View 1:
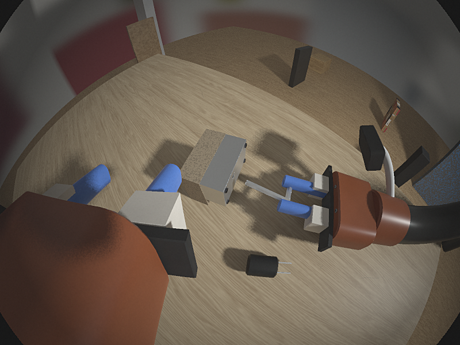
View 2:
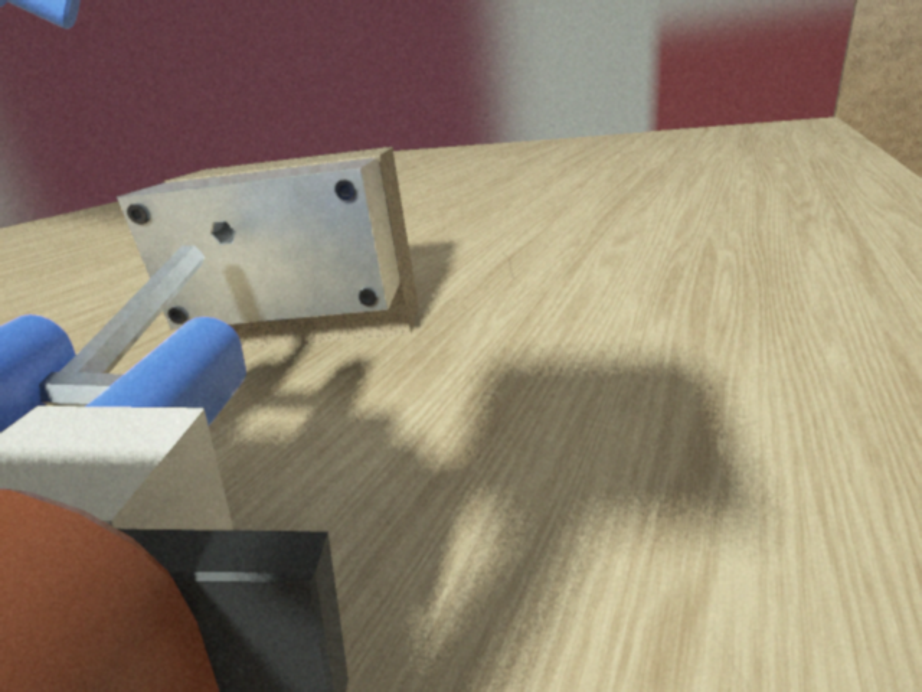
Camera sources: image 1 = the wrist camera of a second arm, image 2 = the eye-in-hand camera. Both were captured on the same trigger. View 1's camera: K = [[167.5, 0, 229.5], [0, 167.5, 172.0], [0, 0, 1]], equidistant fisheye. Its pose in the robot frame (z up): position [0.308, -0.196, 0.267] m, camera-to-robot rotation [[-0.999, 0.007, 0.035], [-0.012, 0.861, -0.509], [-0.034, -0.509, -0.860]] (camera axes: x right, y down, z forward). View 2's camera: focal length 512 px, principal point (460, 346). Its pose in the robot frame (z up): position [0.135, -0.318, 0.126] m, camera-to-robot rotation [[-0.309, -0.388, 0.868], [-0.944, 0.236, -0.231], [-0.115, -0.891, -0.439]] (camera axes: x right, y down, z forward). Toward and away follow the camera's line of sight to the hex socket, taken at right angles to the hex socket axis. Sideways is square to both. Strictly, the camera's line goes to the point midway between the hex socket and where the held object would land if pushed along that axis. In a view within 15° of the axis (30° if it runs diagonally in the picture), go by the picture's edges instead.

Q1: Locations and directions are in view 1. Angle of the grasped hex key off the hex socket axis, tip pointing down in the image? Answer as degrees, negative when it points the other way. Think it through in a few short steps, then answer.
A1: Tip at (245, 182)
30 mm back along its center line: (268, 192)
If it were straight, that would be at (270, 190)
The difference has a component of 3.2 px down in the image
At about 0.86 px/mm, that's 3.2 / 0.86 = 3.7 mm
Its back end leans asin(3.7 / 30) = 7° that way, so its tip points up in the image
Final answer: -7
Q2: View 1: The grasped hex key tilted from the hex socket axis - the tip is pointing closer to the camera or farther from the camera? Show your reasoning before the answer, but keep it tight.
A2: If it were straight, the grasped hex key would be seen about 84° from end-on
It's seen about 94° from end-on
Its back end leans 94 - 84 = 10° farther from the camera, so its tip points closer to the camera
Final answer: closer
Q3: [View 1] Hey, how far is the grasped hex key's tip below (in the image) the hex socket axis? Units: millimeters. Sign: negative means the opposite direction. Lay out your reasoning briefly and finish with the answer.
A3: Tip at (245, 182), hex socket at (233, 175)
Gap along the axis ≈ 16.1 mm
Pushed straight in, it lands at (232, 178)
Its miss has a component of 2.4 px down in the image
Scale that way ≈ 0.85 px/mm
Offset = 2.4 / 0.85 = 2.8 mm
Final answer: 2.8
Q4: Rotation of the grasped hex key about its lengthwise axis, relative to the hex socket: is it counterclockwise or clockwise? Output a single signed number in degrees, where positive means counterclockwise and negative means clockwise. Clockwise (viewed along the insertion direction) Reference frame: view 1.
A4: -7
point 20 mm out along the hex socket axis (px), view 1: (249, 180)
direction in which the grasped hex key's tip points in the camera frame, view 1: [-0.91, -0.42, 0.03]
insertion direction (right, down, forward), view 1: [-0.93, -0.29, 0.21]
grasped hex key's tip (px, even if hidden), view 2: (192, 254)
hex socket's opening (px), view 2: (222, 232)
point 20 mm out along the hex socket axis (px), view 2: (190, 250)
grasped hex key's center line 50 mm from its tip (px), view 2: (86, 371)
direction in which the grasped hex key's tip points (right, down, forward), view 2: [0.04, -0.63, 0.78]
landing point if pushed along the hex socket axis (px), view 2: (218, 240)
